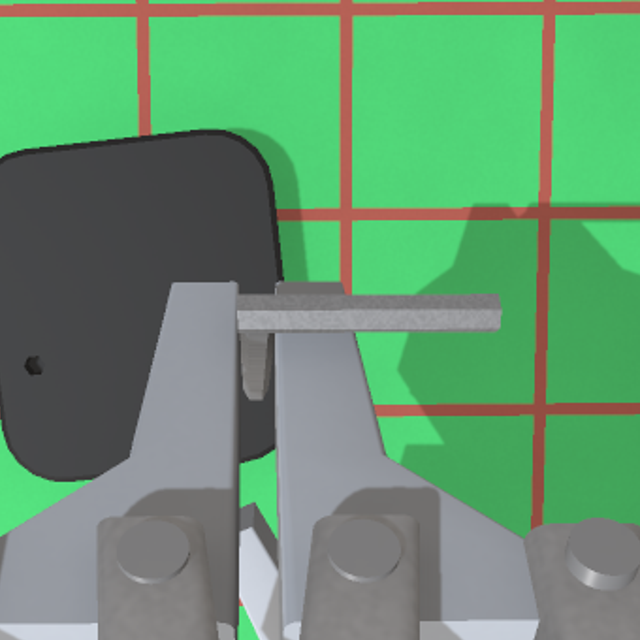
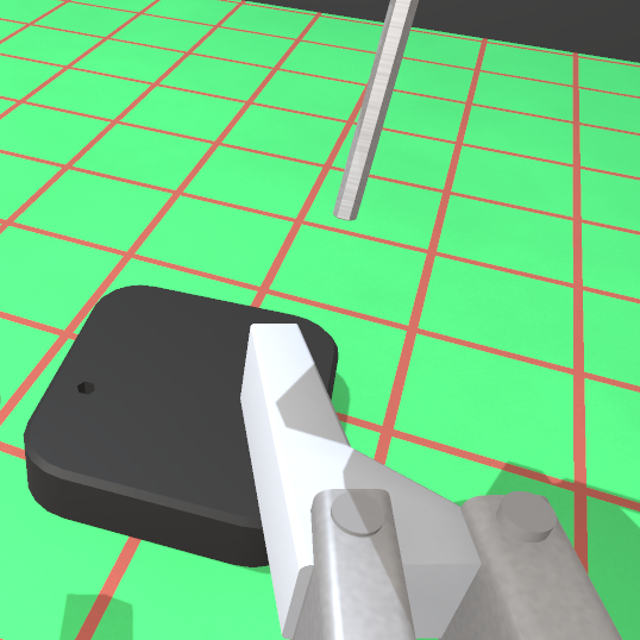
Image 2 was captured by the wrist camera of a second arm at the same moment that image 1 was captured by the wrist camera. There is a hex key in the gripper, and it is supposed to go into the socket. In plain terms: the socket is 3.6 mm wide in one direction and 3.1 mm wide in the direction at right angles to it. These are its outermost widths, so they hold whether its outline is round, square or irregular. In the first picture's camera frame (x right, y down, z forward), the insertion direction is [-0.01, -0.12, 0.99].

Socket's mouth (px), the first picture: (34, 365)
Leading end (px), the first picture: (255, 389)
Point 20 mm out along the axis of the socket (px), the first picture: (7, 382)
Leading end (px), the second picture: (344, 217)
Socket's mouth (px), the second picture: (86, 388)
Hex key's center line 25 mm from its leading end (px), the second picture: (401, 11)
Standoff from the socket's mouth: 43.8 mm
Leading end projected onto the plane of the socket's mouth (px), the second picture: (288, 442)
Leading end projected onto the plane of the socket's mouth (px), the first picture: (256, 350)
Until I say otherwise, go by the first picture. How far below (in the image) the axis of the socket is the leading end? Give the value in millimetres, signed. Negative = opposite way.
-2.6
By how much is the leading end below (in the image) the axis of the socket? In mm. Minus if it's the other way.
-2.6
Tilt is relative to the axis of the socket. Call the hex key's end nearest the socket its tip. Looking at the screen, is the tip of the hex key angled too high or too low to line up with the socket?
Too low
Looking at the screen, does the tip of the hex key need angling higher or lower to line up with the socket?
Higher
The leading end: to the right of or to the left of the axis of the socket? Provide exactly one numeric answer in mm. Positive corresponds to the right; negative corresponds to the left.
37.2
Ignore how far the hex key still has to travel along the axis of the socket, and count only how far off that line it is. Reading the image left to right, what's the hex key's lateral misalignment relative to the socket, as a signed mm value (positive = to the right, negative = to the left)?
+37.2 mm
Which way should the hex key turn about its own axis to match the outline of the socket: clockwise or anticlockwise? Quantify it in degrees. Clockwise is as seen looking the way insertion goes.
Anticlockwise, 6°
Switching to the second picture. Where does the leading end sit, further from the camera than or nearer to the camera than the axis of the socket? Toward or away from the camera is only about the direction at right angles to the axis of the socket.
Nearer
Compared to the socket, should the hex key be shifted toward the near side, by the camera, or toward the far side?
Toward the far side, 7.9 mm.
